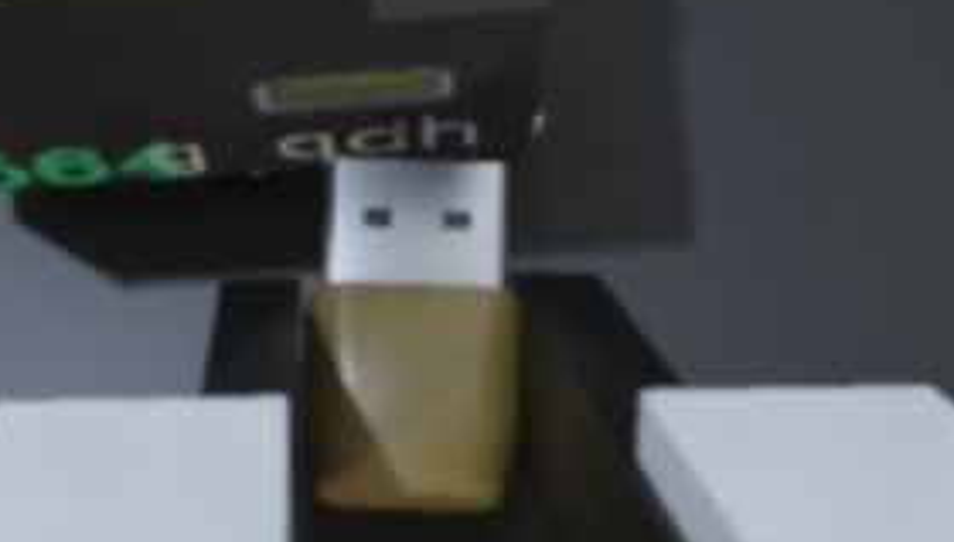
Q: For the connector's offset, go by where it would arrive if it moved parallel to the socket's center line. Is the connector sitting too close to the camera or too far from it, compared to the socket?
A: Too far

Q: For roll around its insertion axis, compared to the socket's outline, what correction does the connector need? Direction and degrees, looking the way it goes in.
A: Counterclockwise 4°

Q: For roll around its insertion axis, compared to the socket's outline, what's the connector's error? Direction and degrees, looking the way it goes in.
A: Clockwise 4°

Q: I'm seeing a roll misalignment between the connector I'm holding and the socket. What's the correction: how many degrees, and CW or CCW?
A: 4° CCW

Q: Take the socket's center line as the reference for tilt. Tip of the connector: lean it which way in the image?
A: Left

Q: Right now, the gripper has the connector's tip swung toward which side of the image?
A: Right

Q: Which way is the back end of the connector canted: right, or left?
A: It's canted left.

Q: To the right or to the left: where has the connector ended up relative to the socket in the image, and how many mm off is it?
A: To the right, 5 mm
